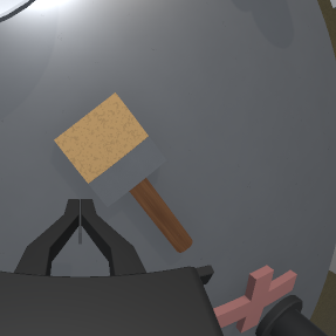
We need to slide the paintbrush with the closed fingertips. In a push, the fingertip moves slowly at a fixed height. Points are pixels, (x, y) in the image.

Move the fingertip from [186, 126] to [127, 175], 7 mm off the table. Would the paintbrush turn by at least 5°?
No
